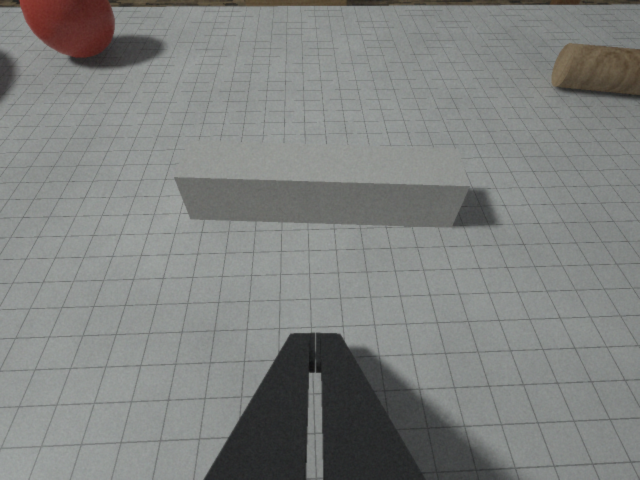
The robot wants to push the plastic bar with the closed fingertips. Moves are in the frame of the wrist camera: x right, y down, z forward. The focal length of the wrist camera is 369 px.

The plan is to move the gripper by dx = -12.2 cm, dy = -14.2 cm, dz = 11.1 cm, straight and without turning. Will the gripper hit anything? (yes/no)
yes

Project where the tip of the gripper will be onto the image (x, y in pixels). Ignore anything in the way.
[127, 70]

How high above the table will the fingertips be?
1.1 cm

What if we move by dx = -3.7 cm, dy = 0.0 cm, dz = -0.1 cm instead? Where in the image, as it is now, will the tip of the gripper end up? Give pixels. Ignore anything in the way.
[204, 338]
